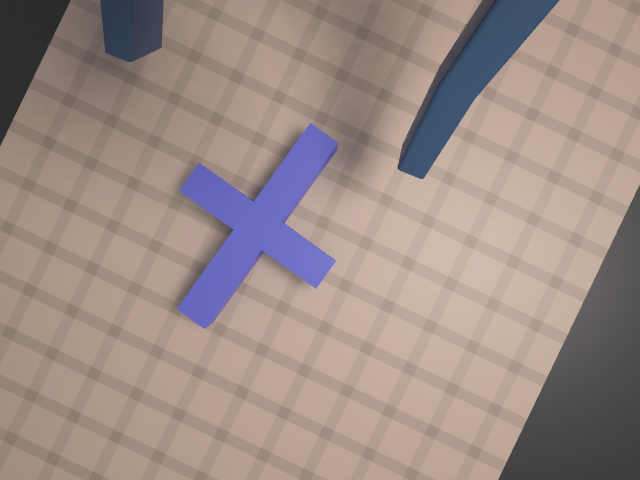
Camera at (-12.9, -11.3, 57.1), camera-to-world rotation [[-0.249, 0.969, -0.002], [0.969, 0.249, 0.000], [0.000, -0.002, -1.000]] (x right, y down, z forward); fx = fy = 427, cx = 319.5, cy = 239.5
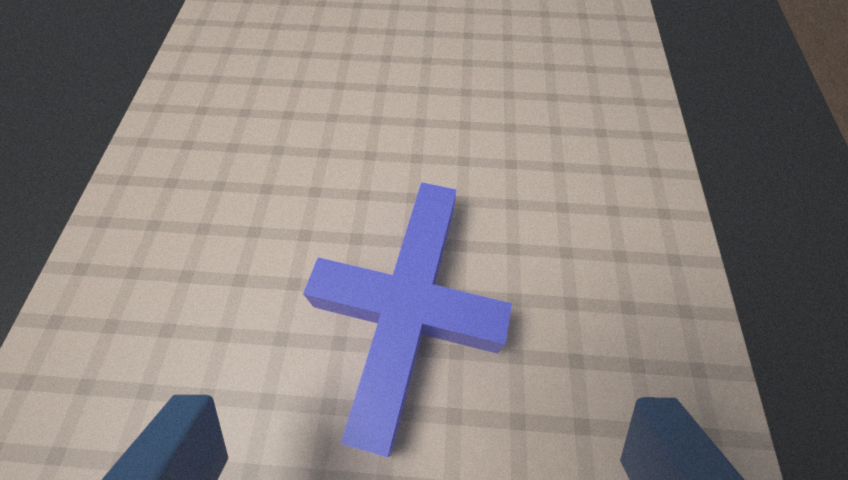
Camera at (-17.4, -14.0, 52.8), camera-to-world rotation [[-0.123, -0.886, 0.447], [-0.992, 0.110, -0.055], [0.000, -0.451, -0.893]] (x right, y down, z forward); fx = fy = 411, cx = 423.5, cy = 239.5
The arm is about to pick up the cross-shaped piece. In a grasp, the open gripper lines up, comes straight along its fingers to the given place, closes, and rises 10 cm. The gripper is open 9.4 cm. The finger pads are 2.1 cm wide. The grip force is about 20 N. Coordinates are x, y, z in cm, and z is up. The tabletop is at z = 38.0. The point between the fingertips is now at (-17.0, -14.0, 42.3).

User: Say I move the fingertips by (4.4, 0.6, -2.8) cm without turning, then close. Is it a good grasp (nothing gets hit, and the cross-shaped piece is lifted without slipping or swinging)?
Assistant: Yes.
